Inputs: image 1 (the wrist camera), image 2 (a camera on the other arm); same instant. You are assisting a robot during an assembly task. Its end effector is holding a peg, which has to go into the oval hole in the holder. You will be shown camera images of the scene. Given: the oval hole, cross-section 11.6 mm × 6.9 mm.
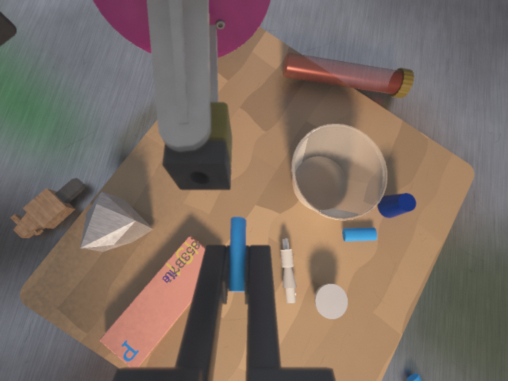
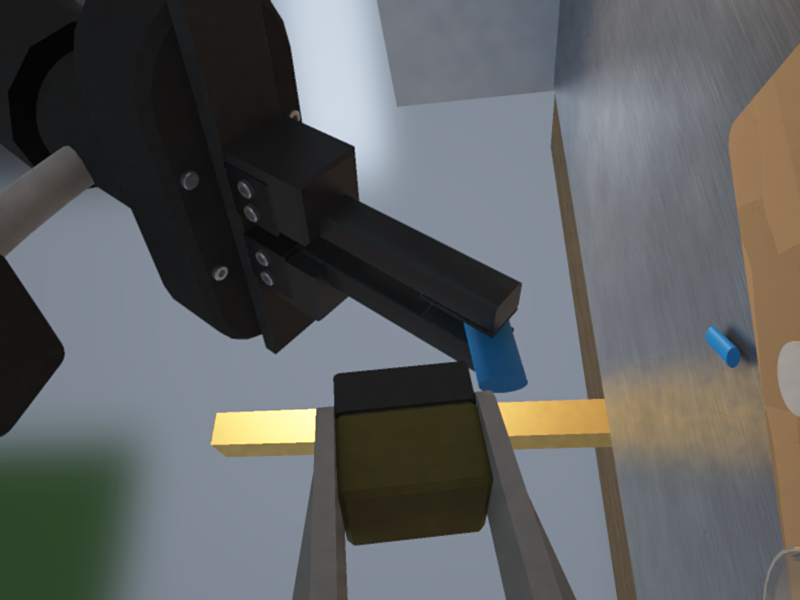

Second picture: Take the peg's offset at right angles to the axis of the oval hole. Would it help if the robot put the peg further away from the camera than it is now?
No

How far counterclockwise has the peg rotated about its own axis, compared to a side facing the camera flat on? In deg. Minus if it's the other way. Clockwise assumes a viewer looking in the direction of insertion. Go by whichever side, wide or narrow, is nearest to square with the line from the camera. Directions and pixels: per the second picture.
20

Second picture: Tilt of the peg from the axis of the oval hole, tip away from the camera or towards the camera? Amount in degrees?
0°

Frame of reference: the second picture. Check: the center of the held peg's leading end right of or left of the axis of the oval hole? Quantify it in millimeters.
Right, 21 mm

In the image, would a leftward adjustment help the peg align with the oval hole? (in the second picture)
Yes

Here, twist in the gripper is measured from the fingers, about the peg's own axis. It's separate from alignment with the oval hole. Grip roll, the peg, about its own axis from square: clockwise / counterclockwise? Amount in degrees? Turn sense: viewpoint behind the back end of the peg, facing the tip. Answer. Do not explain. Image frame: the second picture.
Counterclockwise, 6°

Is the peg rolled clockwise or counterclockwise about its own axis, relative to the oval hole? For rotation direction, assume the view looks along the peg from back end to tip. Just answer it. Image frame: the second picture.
Counterclockwise
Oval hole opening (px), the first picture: x=200, y=178
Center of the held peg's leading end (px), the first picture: x=238, y=219
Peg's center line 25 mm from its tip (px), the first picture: x=237, y=281
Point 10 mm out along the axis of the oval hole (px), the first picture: x=198, y=205
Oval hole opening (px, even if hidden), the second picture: x=401, y=398
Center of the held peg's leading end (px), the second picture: x=503, y=384
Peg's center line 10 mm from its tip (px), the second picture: x=493, y=349
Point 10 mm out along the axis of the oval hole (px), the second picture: x=396, y=357
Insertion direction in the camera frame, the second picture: [0.11, 0.73, -0.68]
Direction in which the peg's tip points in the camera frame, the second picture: [0.11, 0.73, -0.68]
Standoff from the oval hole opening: 9 mm
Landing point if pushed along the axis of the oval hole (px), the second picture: x=513, y=421
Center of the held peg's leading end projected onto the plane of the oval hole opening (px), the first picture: x=239, y=198

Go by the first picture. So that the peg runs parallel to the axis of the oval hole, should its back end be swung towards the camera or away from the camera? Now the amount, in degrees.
0°

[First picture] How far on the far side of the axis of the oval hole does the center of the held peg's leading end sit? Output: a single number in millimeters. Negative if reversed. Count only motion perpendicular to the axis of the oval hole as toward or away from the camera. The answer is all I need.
22
